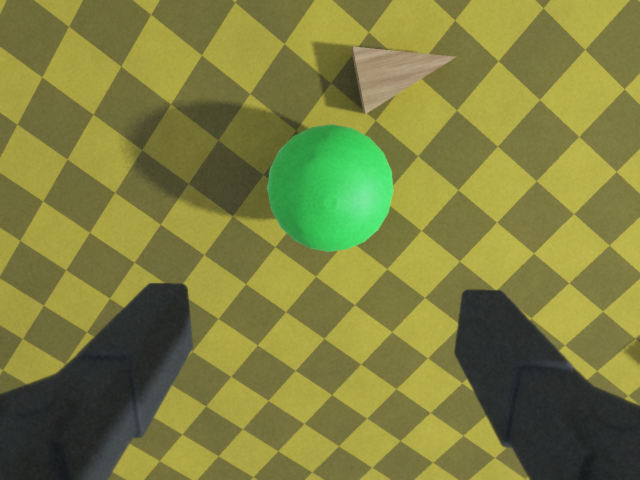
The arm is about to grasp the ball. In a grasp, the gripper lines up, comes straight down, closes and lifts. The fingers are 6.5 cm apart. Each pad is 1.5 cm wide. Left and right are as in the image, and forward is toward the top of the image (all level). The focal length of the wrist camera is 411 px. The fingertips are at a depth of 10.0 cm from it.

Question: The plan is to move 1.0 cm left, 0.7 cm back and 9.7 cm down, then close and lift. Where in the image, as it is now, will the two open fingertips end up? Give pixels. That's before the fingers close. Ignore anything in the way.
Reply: [235, 232] and [372, 234]

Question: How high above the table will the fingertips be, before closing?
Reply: 4.0 cm

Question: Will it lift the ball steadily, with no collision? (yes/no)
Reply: no

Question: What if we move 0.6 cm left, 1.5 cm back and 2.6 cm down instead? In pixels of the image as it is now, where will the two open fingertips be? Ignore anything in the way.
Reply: [203, 318] and [409, 323]

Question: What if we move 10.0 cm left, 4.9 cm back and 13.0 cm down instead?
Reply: [99, 282] and [209, 285]

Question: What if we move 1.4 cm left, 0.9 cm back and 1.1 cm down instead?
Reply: [156, 325] and [390, 330]
